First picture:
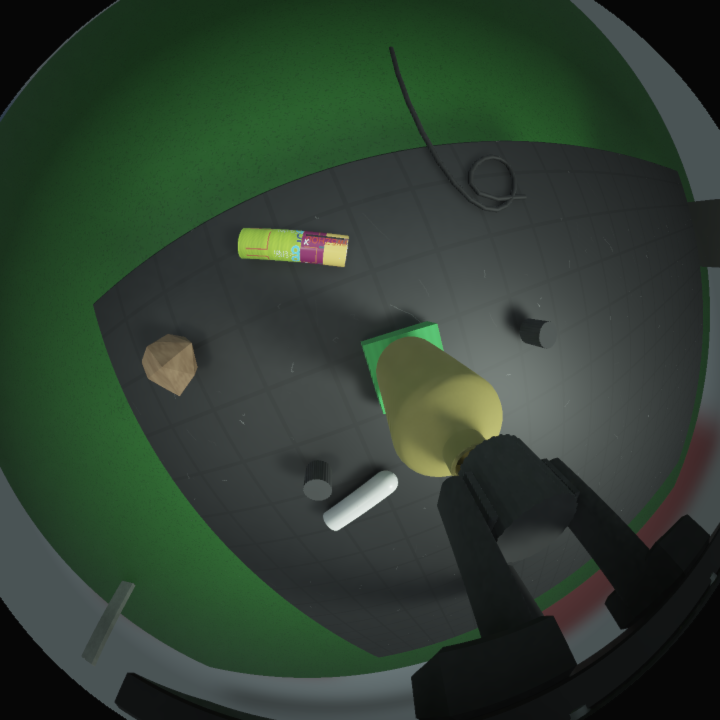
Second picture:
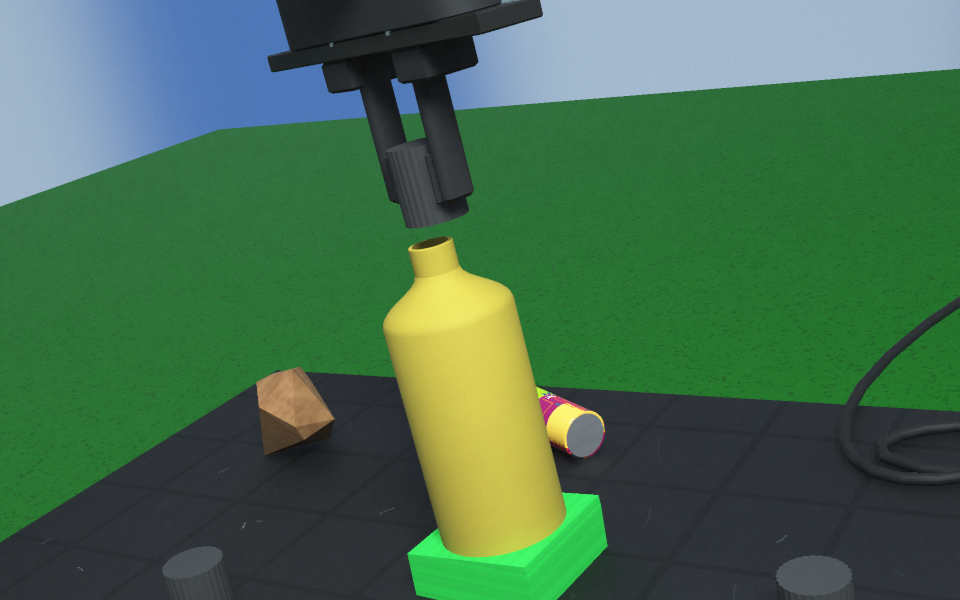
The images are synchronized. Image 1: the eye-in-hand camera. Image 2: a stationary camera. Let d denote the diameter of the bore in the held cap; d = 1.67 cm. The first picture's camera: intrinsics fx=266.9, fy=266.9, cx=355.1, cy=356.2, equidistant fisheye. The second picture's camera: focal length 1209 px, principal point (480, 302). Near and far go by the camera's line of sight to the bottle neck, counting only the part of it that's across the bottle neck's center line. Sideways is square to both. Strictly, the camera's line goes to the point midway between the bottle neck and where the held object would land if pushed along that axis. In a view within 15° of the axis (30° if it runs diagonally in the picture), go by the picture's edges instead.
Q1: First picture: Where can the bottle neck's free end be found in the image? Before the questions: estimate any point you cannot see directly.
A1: (474, 464)

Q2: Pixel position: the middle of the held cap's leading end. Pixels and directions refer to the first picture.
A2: (493, 467)

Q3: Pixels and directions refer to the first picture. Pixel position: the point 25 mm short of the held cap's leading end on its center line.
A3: (535, 529)

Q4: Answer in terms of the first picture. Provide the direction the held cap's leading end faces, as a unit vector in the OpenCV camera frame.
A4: [0.01, -0.23, 0.97]

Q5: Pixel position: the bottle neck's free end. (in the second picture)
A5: (430, 243)

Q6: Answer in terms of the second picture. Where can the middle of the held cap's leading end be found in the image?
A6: (437, 218)

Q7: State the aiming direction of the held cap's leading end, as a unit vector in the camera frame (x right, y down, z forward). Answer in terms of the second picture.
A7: [0.25, 0.94, 0.25]

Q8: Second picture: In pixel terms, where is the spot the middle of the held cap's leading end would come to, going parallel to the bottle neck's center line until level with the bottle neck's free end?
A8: (443, 239)

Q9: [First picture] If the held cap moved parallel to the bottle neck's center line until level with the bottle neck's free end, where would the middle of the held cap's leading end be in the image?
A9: (483, 453)

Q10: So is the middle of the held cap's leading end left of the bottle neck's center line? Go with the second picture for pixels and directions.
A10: No

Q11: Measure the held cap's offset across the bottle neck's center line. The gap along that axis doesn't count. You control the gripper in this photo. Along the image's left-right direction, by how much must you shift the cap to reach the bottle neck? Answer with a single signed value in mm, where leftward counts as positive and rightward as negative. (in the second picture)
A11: +4.5 mm

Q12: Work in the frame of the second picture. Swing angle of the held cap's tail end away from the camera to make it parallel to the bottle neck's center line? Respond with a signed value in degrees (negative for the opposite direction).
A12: -1

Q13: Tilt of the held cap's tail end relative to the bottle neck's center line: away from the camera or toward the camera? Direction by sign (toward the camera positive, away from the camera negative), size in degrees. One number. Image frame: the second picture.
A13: -1

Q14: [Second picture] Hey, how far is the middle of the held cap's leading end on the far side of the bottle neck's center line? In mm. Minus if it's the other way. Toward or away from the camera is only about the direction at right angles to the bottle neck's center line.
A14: 0.3
